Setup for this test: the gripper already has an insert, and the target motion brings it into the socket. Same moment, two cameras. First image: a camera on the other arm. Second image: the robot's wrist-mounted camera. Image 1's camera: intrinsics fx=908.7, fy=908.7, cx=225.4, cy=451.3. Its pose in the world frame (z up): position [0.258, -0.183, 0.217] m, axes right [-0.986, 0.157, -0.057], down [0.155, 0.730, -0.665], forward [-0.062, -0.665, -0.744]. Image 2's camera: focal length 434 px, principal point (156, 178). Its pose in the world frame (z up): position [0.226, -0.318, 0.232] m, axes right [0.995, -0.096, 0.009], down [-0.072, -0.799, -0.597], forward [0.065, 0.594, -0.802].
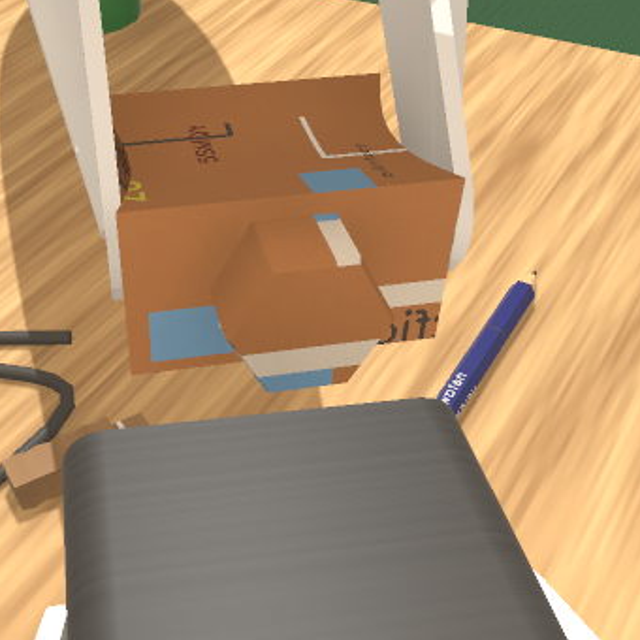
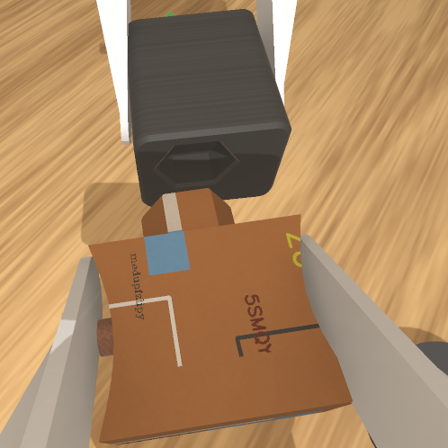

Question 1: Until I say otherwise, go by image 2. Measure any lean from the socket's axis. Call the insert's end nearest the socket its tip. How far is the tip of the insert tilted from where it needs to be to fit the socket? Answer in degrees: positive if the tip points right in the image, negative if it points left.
-2°
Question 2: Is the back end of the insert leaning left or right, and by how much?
Right, 2°
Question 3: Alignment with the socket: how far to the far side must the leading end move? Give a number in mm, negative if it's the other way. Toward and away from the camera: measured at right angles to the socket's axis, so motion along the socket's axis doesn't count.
10
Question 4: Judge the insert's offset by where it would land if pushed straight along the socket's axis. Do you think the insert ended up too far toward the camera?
Yes
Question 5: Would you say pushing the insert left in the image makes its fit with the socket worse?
Yes
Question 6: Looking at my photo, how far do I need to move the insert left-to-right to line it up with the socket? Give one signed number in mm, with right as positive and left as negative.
+4 mm
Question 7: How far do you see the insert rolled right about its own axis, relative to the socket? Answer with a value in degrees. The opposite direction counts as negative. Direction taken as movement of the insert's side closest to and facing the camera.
0
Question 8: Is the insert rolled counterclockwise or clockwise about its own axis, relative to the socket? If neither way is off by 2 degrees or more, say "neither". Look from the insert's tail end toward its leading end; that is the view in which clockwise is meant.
neither
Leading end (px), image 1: (313, 331)
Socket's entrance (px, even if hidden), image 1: (295, 500)
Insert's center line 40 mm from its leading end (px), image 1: (244, 176)
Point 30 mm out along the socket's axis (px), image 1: (250, 340)
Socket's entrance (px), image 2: (196, 166)
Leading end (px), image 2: (185, 210)
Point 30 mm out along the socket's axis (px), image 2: (214, 269)
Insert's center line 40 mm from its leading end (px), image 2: (222, 397)
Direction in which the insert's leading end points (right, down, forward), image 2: [-0.13, -0.83, 0.54]
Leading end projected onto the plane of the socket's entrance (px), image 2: (176, 148)
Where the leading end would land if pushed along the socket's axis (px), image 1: (350, 433)
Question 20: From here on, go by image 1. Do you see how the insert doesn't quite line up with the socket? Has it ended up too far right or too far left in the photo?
It's ended up too far right.
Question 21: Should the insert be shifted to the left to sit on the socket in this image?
Yes
